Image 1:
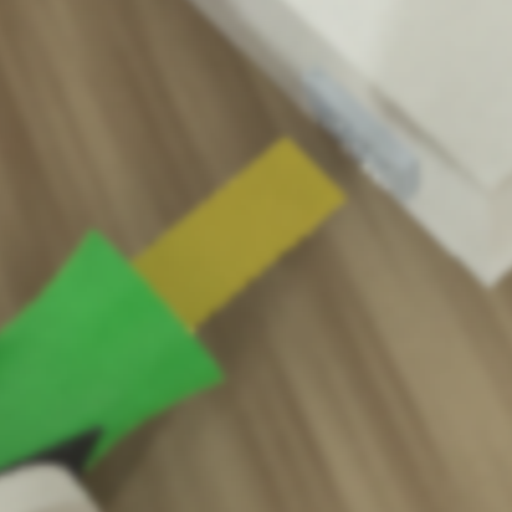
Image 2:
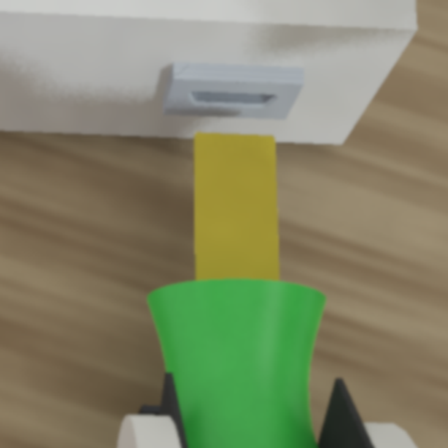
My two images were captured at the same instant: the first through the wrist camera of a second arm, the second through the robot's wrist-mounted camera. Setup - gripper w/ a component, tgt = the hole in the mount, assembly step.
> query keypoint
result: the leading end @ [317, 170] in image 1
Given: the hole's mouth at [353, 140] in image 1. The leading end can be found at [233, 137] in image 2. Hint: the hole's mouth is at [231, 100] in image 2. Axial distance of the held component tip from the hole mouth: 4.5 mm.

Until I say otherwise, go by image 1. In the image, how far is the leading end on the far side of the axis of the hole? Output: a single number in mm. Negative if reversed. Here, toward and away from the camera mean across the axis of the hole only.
0
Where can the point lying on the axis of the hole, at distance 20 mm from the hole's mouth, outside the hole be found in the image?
[182, 281]
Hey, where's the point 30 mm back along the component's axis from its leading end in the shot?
[46, 395]
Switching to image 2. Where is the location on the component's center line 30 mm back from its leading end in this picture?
[238, 409]
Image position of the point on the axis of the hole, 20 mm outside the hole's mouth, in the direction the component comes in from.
[234, 273]
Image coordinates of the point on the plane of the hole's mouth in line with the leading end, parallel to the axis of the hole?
[232, 99]
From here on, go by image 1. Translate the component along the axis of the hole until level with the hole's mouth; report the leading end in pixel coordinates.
[354, 140]
